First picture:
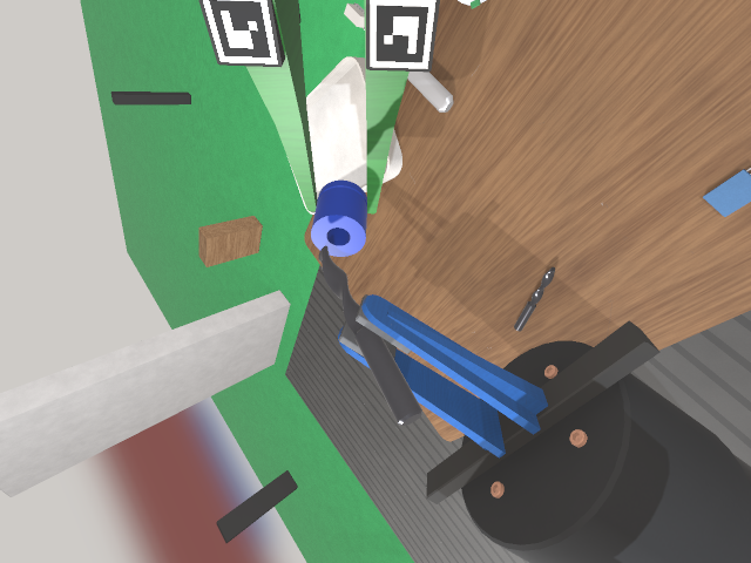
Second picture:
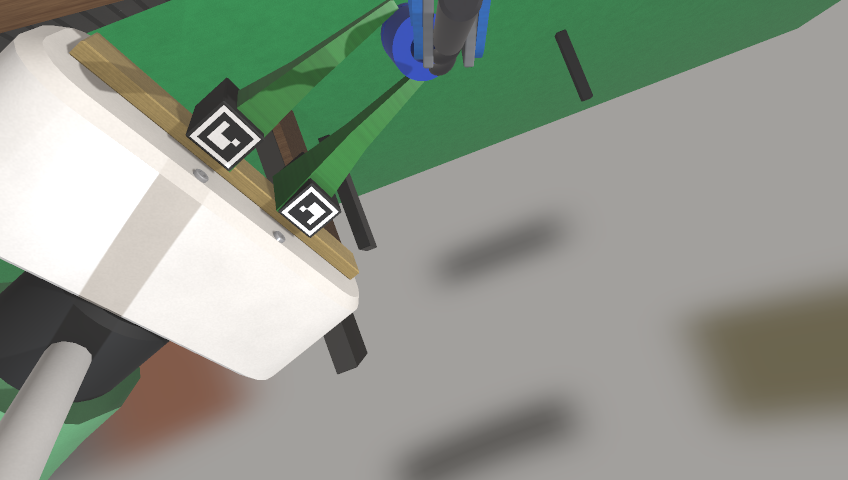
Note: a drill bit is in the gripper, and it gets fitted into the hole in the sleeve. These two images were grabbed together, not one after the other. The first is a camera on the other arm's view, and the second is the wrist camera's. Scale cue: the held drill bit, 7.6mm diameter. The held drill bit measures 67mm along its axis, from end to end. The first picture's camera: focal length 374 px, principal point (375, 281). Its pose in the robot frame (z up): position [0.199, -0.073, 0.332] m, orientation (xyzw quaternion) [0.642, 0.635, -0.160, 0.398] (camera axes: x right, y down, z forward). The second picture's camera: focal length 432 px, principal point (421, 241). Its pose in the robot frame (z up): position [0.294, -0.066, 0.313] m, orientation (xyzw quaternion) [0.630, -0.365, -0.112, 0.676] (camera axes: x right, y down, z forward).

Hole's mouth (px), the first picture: (338, 237)
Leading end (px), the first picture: (323, 253)
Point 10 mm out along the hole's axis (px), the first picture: (336, 254)
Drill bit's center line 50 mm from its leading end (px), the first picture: (383, 366)
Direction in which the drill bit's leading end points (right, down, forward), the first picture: [-0.43, -0.71, 0.56]
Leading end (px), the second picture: (440, 66)
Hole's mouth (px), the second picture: (424, 48)
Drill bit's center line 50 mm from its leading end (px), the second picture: (452, 24)
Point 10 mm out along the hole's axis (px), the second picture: (432, 55)
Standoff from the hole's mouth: 9.0 mm
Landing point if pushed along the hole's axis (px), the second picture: (432, 59)
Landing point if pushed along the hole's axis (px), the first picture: (325, 237)
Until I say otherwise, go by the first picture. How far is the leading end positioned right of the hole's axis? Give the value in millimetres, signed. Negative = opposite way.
-4.7
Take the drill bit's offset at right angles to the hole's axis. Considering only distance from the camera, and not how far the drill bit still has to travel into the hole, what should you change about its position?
Move it closer to the camera
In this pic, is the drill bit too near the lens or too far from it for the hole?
Too far
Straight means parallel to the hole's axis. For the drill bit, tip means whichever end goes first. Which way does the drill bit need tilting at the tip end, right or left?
Right
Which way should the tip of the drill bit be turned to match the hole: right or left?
Right
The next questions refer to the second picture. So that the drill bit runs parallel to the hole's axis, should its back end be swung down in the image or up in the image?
Down
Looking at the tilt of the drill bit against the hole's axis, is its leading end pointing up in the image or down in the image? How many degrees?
Down, 24°
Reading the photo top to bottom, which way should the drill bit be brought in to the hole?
Toward the top
